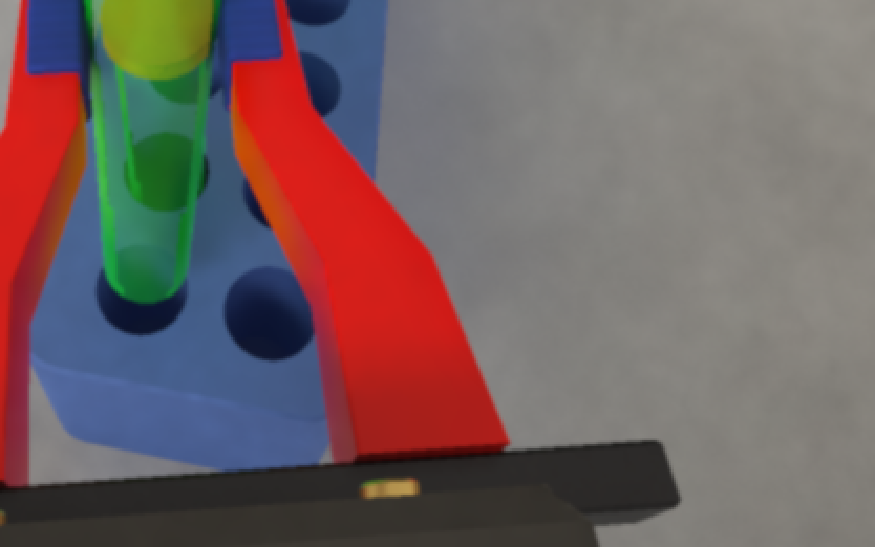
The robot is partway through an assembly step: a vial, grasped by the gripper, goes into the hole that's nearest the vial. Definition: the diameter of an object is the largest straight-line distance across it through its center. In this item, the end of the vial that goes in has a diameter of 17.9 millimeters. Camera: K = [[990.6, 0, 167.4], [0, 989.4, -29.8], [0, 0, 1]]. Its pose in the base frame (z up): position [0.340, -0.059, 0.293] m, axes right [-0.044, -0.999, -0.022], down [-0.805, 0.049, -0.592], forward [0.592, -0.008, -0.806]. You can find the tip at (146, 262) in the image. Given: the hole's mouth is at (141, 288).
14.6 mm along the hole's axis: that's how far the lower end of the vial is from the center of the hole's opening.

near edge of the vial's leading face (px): (150, 299)
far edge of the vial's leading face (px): (141, 226)
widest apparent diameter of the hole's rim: 93 px
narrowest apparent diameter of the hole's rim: 90 px
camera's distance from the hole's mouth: 23.2 cm
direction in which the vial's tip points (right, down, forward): [-0.03, 0.60, 0.80]
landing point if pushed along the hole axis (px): (148, 285)
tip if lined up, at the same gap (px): (138, 265)
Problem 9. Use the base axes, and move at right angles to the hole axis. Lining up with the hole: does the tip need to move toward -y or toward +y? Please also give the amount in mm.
+y, 1.6 mm
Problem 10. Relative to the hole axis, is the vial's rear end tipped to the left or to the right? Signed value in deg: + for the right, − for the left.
+3
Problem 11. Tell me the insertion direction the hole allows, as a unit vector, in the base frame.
[0.00, 0.00, -1.00]
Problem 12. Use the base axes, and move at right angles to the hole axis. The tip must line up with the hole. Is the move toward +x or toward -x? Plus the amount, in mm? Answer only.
-x, 0.7 mm
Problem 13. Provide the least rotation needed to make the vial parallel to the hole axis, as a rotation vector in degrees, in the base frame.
[-3, 0, 0]
